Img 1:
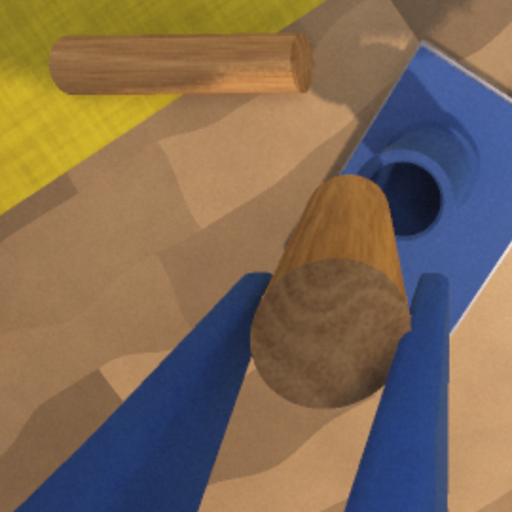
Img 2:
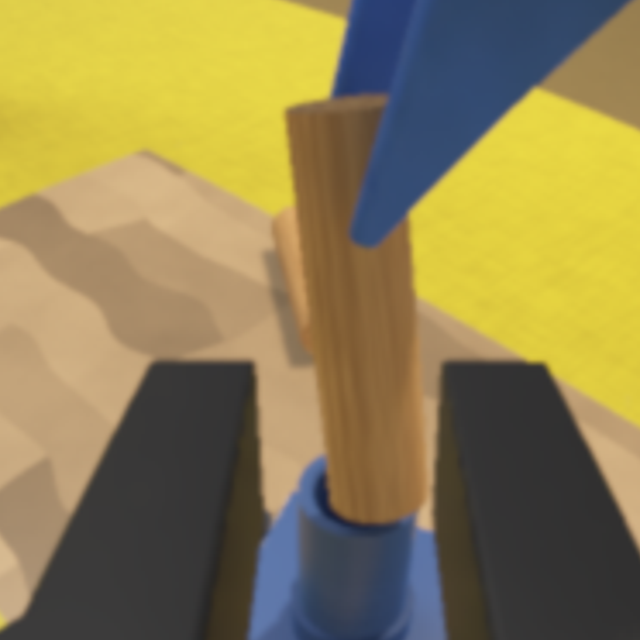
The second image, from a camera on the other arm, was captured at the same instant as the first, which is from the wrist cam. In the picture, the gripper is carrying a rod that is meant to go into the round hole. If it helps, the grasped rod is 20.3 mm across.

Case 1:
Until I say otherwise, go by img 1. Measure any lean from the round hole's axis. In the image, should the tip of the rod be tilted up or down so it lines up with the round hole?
up
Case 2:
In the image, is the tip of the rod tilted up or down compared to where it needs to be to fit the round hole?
down
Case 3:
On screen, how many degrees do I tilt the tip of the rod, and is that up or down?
4°, up
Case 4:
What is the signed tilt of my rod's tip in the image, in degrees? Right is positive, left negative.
-16°
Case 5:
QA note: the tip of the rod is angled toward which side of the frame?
Left
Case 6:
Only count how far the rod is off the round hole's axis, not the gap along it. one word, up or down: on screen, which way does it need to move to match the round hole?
up
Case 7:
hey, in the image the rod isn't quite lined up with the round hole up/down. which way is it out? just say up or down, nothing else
down
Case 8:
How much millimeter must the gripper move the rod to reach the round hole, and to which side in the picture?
11 mm to the right
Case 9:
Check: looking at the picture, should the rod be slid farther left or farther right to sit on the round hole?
Farther right
